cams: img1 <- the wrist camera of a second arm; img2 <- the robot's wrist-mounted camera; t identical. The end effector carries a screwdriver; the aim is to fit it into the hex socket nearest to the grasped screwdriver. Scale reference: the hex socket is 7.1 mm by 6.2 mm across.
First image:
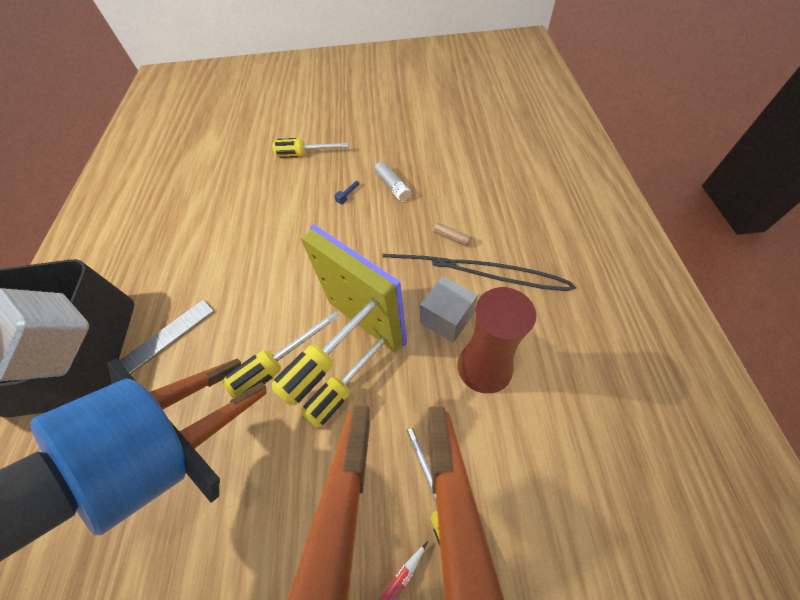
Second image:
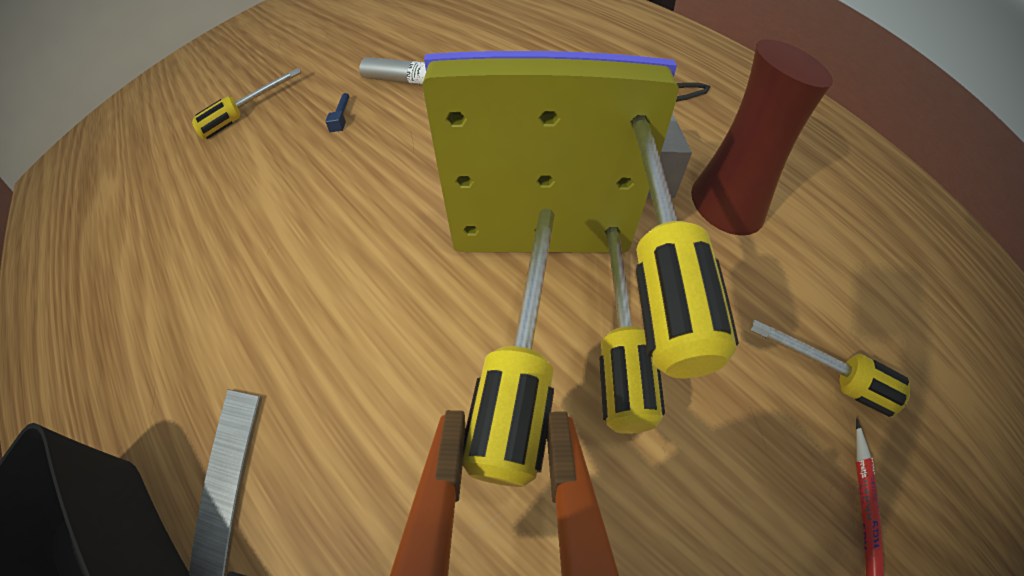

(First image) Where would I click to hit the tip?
x=337, y=313

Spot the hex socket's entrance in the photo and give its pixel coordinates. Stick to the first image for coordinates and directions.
x=351, y=300

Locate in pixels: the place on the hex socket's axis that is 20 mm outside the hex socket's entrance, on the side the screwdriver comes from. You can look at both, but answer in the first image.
x=335, y=315

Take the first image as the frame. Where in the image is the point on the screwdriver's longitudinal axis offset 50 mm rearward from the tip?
x=289, y=348

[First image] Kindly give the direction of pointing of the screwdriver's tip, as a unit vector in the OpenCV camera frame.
[0.76, -0.57, 0.31]

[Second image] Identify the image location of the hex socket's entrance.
x=545, y=181

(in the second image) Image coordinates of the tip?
x=547, y=212

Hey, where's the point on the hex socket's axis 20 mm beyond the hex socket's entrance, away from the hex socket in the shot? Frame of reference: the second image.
x=547, y=216

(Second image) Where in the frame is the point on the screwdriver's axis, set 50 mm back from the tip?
x=527, y=321

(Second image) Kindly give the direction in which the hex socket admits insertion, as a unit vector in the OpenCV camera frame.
[0.01, -0.86, 0.51]

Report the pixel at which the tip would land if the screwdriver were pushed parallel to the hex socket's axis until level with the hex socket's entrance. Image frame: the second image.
x=545, y=181

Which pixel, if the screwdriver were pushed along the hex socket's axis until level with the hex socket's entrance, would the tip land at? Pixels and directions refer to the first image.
x=351, y=300

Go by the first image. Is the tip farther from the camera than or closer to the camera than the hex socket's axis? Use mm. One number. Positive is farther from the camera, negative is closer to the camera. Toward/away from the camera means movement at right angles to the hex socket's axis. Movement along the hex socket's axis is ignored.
0.1

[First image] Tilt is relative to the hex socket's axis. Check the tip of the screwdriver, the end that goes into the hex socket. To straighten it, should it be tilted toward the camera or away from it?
Away from it

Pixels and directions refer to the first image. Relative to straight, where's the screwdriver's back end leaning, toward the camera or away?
It's leaning away from the camera.

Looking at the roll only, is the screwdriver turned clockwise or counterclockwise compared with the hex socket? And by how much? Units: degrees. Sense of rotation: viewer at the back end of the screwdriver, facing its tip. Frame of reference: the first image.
clockwise, 2 degrees

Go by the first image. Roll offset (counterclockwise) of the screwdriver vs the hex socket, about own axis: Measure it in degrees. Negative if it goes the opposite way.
-2

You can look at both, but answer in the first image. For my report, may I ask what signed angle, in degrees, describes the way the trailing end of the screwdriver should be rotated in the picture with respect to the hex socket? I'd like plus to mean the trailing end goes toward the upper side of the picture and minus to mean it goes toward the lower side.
-9°

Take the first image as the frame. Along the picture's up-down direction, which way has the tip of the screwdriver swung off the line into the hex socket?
Downward

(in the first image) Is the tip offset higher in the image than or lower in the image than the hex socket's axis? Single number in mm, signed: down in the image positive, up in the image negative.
0.1
